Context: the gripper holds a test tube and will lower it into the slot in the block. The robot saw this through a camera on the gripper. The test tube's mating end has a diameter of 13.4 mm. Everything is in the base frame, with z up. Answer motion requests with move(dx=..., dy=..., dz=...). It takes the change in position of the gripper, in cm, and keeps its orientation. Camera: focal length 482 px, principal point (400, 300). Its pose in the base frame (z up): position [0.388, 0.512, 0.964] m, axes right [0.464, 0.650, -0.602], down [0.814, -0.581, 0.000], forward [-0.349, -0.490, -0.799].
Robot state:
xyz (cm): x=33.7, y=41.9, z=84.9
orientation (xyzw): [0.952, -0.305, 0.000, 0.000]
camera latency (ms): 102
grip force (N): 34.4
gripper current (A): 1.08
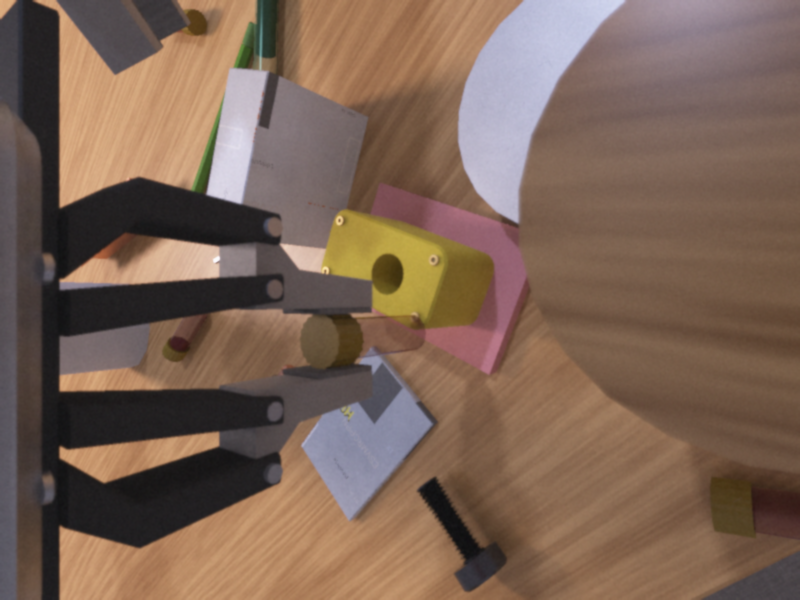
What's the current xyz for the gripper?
x=33.7, y=41.9, z=84.9

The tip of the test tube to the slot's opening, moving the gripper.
move(dx=-2.7, dy=0.1, dz=-0.3)

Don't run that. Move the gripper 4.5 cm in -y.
move(dx=0.0, dy=-4.5, dz=0.0)
